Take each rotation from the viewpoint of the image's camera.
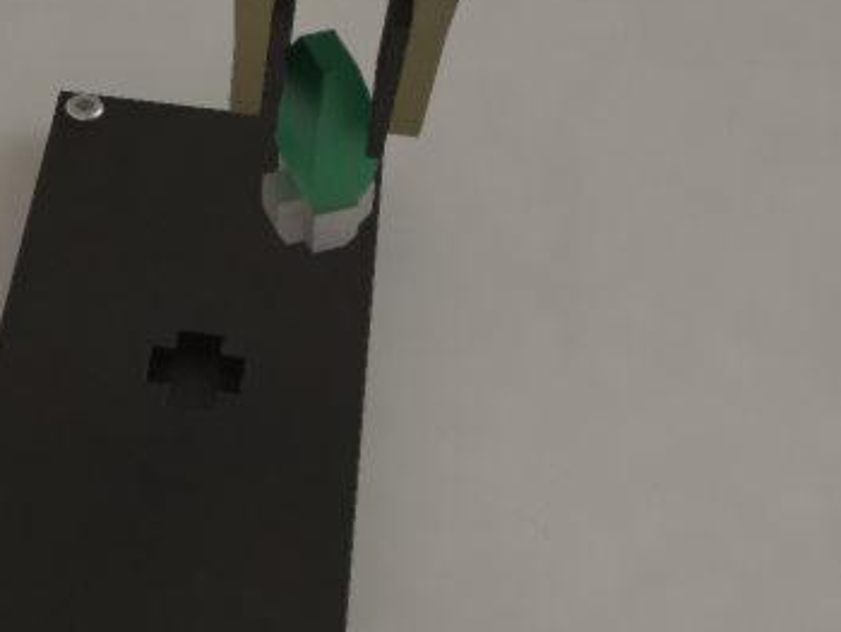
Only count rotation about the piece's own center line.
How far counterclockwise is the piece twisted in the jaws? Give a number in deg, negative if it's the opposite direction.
27
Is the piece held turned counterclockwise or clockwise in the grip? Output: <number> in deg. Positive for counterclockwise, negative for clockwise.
27
